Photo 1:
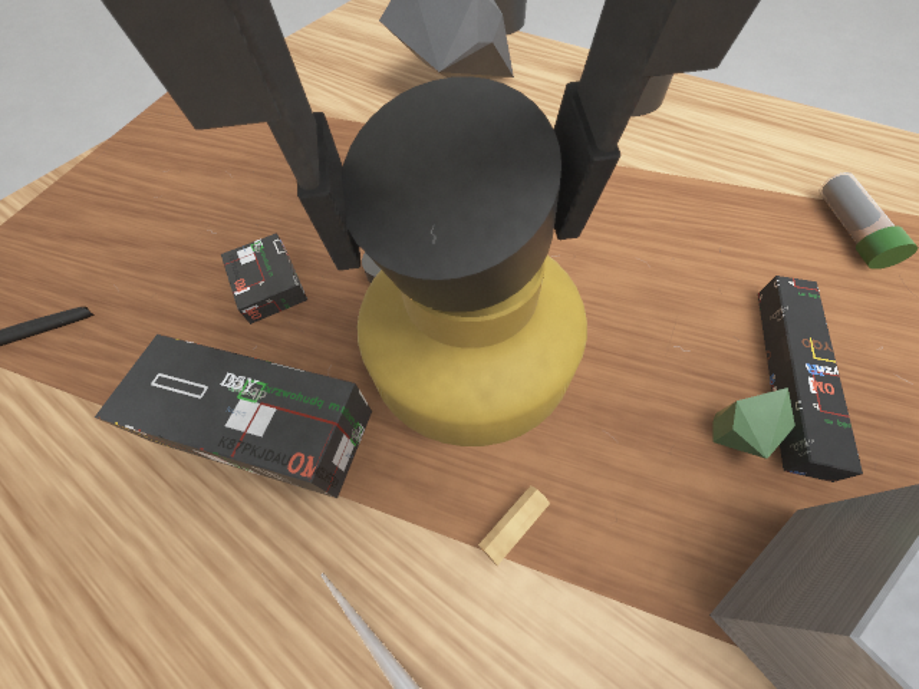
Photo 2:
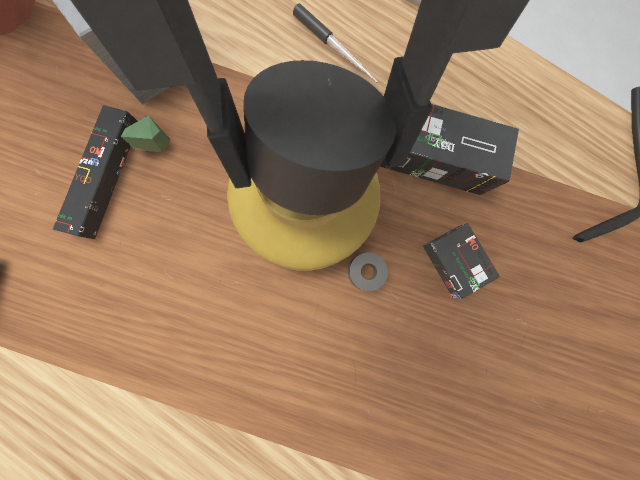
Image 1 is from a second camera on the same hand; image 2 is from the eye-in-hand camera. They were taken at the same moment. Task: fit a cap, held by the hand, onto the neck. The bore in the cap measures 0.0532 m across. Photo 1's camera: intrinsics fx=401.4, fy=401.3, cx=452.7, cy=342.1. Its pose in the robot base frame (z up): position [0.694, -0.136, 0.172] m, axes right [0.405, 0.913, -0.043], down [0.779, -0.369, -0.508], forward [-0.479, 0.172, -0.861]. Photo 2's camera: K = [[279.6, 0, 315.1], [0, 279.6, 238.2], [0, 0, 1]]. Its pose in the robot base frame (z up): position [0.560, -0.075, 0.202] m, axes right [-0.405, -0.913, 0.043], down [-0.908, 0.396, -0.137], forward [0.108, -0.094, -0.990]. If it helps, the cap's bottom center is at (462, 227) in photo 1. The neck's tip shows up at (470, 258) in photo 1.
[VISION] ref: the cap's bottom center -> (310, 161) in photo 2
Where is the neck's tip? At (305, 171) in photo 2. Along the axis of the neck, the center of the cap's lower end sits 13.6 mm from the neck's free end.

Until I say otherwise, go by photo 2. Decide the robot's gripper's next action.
Tilt the cap's top 7.4 deg left and 18.7 deg toward the camera, pivoting on its bottom. Shift the cap 2.3 mm left and 0.6 mm away from the camera. Then guide it straight on.
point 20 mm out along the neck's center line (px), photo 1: (469, 212)
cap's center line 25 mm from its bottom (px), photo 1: (447, 180)
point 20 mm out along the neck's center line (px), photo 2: (305, 154)
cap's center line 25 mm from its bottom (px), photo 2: (321, 116)
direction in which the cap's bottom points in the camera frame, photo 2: [-0.18, 0.44, 0.88]
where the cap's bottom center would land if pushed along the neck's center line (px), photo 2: (309, 173)
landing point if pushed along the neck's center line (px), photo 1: (463, 256)
